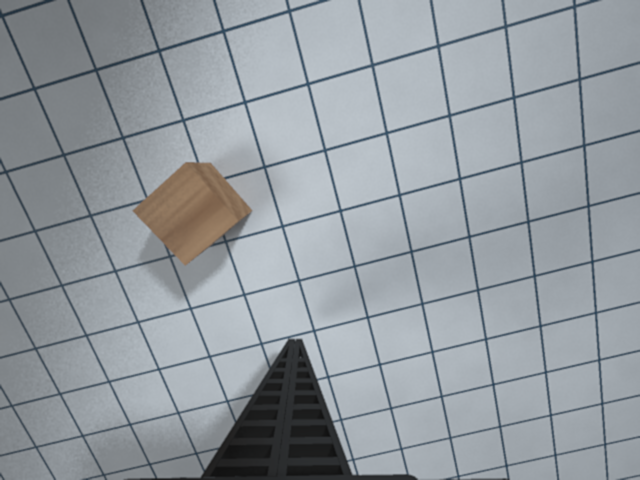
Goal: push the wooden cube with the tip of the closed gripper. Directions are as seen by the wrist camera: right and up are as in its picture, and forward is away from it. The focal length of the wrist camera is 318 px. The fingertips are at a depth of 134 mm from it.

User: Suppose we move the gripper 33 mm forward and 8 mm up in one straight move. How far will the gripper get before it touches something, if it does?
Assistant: About 18 mm
